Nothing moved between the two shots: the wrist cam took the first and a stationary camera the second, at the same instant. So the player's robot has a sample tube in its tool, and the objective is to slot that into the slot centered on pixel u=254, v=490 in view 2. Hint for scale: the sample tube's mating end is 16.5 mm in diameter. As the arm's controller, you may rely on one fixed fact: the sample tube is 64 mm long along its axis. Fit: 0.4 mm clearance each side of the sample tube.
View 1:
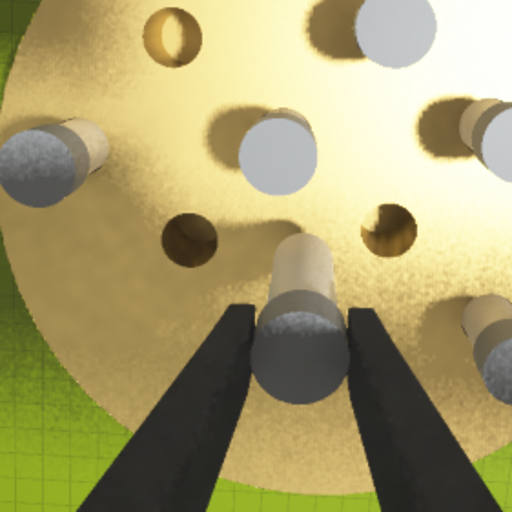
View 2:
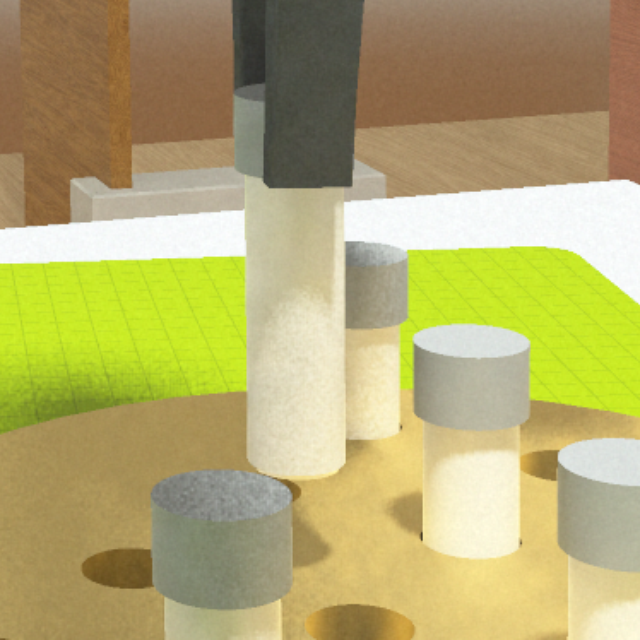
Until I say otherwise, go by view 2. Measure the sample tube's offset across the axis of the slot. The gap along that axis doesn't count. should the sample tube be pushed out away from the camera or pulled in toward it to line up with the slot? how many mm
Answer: pushed out away from the camera, 34.0 mm

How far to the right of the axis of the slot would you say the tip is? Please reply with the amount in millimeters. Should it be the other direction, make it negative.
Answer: 7.4

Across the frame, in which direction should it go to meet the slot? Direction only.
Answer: left

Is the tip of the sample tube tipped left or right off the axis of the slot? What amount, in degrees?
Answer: 0 degrees

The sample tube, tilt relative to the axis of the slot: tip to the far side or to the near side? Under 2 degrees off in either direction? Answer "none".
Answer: none

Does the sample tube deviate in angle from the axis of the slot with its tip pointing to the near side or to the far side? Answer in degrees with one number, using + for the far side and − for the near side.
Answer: 0

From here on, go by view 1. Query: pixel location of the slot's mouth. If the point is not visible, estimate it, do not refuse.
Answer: (189, 240)

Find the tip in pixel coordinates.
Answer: (303, 260)

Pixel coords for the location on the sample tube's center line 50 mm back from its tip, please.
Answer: (300, 330)

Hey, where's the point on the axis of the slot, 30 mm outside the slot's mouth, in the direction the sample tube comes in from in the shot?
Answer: (171, 272)

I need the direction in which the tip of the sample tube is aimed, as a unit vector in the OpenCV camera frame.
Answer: [-0.01, -0.20, 0.98]

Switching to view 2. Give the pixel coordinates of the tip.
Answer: (296, 464)

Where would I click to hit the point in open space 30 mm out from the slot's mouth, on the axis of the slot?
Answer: (253, 334)

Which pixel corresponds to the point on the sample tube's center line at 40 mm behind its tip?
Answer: (294, 234)

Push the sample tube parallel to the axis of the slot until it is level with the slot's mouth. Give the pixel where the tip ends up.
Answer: (297, 564)

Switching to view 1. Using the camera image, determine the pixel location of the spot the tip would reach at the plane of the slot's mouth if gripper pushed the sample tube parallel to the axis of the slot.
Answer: (304, 242)

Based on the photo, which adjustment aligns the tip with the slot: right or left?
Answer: left

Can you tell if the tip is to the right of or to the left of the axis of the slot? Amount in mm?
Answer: right, 33.4 mm
